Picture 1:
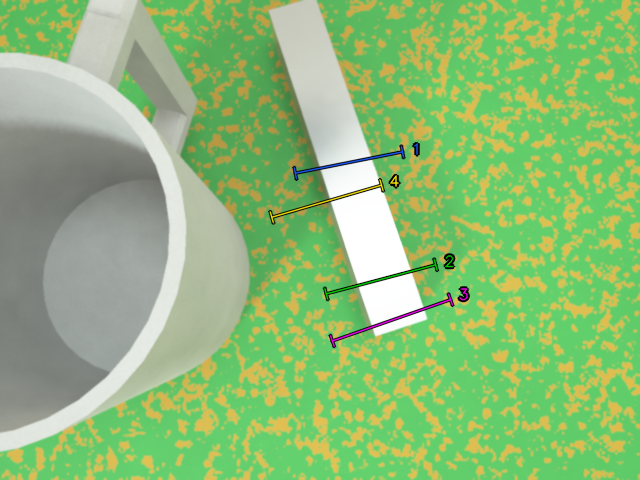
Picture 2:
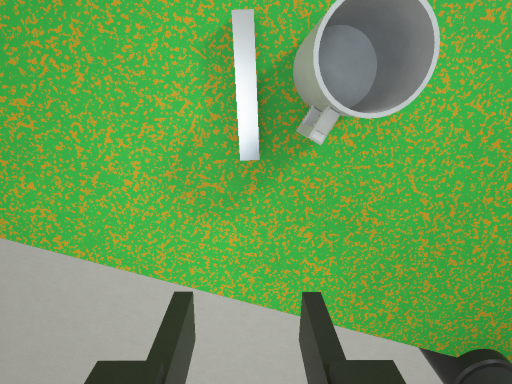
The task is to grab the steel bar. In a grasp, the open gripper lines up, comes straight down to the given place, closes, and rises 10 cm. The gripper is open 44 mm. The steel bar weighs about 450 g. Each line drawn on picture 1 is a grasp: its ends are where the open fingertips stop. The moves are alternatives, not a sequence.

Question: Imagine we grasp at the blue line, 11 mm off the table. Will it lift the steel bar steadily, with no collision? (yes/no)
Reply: yes

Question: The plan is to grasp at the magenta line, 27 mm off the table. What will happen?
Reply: The fingers miss it, and close on air.

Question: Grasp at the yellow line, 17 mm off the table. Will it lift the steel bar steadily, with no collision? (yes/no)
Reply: no
